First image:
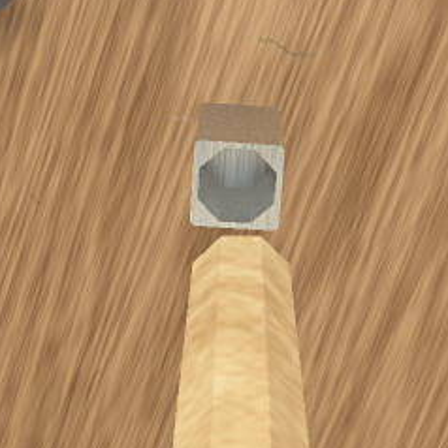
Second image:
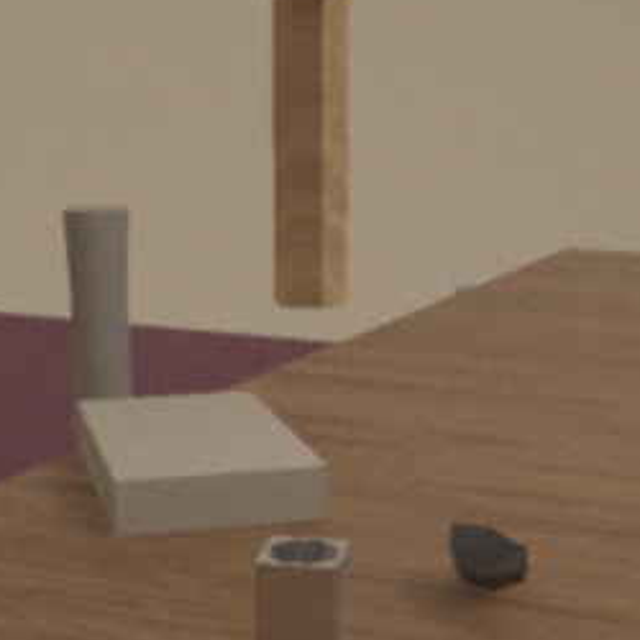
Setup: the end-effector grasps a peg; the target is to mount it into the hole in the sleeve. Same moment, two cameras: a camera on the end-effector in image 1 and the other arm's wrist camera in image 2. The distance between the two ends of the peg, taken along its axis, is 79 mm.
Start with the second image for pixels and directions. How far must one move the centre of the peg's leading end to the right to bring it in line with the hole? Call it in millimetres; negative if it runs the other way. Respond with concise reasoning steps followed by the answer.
Leading end at (311, 302), hole at (303, 551)
Gap along the axis ≈ 58.2 mm
Pushed straight in, it lands at (311, 552)
Its miss has a component of 8.4 px to the right
Scale that way ≈ 4.32 px/mm
Offset = 8.4 / 4.32 = 1.9 mm
Final answer: -1.9
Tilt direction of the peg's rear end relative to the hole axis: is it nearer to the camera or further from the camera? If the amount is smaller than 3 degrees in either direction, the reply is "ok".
ok
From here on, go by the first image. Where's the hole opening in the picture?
(237, 185)
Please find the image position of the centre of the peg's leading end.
(240, 281)
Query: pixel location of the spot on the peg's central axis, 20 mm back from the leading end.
(240, 334)
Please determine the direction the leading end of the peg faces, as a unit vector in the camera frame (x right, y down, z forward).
[0.00, -0.27, 0.96]
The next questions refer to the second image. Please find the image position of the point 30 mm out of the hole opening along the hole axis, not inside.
(303, 426)
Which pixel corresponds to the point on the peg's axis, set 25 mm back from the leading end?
(311, 187)
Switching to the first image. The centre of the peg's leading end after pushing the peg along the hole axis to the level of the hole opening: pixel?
(240, 176)
